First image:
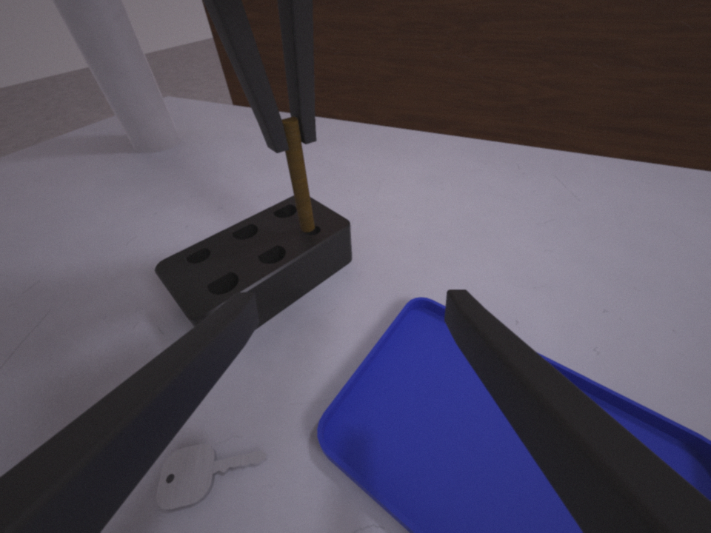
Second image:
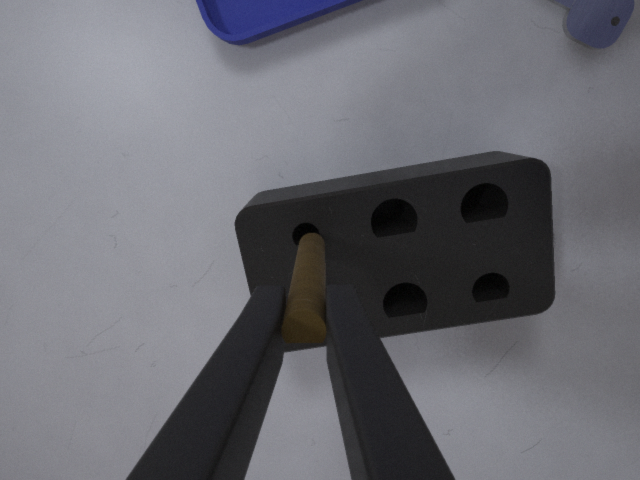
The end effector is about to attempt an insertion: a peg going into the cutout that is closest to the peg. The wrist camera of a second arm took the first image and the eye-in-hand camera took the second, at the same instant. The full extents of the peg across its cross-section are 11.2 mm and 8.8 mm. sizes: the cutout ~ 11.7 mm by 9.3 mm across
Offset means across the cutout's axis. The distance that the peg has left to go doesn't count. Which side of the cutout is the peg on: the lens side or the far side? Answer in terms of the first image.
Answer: the far side

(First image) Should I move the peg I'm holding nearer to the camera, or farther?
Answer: I should move it nearer.

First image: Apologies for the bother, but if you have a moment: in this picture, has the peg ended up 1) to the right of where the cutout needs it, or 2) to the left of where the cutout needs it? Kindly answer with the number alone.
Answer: 2

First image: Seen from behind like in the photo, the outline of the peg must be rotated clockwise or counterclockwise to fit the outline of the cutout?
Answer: counterclockwise

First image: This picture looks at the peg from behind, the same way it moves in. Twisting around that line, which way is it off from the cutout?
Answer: Clockwise.
